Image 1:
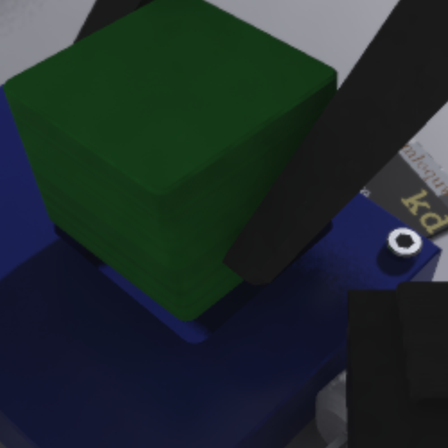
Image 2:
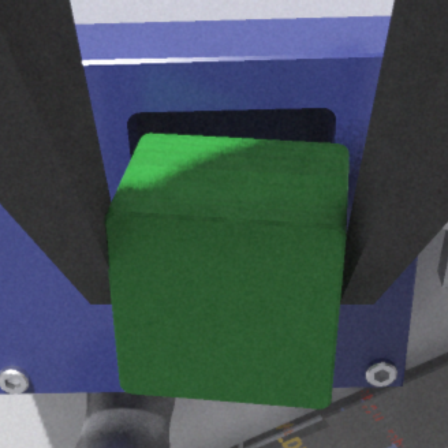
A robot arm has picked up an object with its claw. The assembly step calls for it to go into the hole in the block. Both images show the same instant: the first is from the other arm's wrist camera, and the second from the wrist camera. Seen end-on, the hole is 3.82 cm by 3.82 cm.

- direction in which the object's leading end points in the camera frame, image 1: [0.00, 0.63, 0.77]
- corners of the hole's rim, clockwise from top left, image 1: [46, 226], [196, 123], [338, 224], [194, 348]
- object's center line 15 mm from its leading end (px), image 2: [233, 272]
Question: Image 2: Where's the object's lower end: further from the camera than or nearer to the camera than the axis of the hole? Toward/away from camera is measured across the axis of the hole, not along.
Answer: further
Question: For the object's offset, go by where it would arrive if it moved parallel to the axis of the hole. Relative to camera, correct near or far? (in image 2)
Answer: Near
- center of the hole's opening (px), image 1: [195, 225]
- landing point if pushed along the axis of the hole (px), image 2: [242, 210]
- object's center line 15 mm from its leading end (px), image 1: [182, 145]
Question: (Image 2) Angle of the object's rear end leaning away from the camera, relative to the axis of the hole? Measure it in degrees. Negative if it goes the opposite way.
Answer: 0
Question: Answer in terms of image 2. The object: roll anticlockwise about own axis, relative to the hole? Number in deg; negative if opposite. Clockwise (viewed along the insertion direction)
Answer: -2
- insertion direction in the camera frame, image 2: [0.00, -0.61, 0.79]
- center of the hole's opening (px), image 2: [233, 202]
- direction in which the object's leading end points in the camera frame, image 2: [0.12, -0.60, 0.79]
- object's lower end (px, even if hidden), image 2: [242, 228]
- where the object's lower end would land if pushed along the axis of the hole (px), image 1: [195, 235]
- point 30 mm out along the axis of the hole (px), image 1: [188, 103]
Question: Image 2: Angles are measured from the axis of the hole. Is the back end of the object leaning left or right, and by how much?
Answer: Left, 7°
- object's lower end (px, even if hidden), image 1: [193, 211]
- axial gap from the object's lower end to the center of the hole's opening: 6.8 mm
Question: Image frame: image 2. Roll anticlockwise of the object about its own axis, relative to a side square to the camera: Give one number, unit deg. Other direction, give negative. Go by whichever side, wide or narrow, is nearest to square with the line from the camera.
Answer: 10
